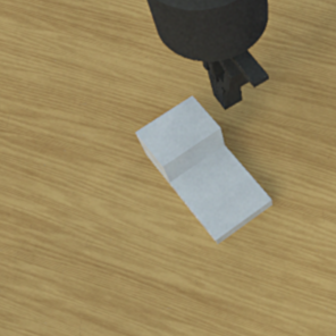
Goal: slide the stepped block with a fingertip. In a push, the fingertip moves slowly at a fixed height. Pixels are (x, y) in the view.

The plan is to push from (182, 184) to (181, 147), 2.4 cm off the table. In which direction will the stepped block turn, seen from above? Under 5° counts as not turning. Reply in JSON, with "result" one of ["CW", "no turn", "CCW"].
{"result": "CW"}
